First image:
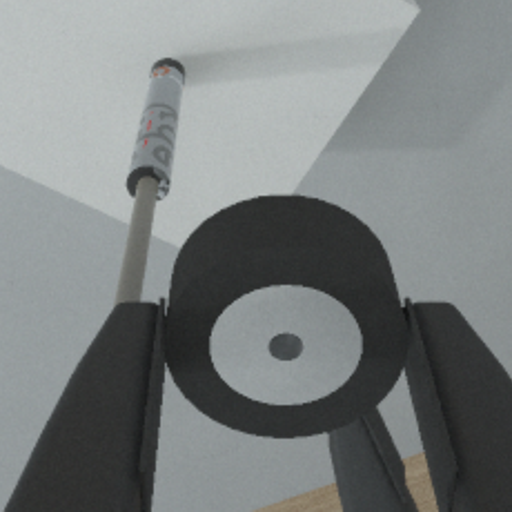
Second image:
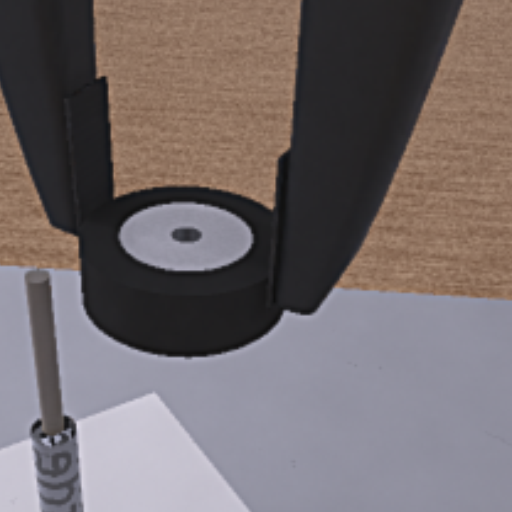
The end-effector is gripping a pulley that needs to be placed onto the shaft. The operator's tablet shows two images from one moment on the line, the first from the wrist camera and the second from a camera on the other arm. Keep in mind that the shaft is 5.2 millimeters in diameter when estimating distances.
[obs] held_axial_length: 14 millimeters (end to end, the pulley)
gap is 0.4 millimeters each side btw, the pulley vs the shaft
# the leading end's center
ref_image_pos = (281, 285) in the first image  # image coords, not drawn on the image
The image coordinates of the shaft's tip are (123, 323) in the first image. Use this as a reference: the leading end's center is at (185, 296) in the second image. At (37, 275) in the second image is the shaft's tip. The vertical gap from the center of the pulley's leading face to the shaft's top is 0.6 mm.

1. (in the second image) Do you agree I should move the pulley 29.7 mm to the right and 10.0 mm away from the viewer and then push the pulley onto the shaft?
Not yet. That move goes the wrong way. Move the pulley 29.7 mm to the left and 10.0 mm away from the viewer. Then slide it straight on.
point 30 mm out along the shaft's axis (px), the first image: (96, 474)
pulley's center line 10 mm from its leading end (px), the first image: (284, 326)
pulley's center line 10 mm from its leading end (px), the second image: (186, 254)
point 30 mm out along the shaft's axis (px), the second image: (22, 141)
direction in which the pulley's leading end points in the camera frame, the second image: [-0.07, 0.81, 0.59]
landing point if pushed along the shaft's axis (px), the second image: (185, 298)
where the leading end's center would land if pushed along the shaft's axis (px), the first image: (281, 283)
